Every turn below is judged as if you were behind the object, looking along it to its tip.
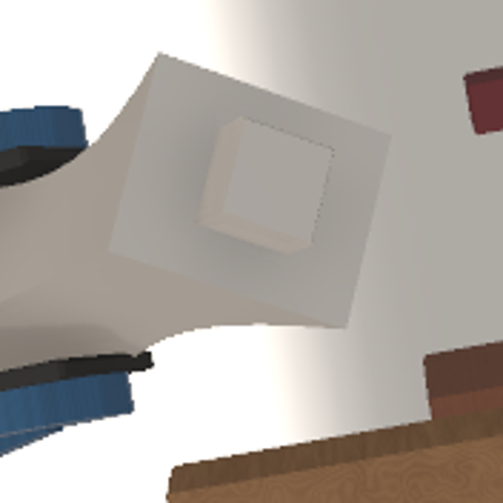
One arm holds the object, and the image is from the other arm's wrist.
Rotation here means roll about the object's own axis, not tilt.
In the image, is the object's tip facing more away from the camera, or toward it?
toward
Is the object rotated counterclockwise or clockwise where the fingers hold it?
counterclockwise
